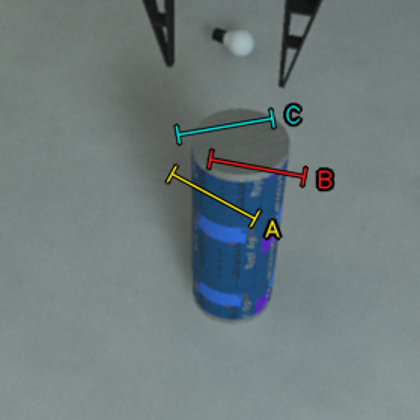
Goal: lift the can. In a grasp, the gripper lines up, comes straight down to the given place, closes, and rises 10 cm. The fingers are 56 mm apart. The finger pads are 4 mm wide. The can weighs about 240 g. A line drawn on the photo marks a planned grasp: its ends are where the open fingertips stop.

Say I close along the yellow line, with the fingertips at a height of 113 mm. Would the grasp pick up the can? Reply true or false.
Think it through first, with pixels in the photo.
Open fingertips: (171, 173) and (255, 218)
Way in: clear.
The fingers overlap it by 21 mm from their tips.
They meet a corner or a slope.
That's too steep for friction to hold.
Answer: false
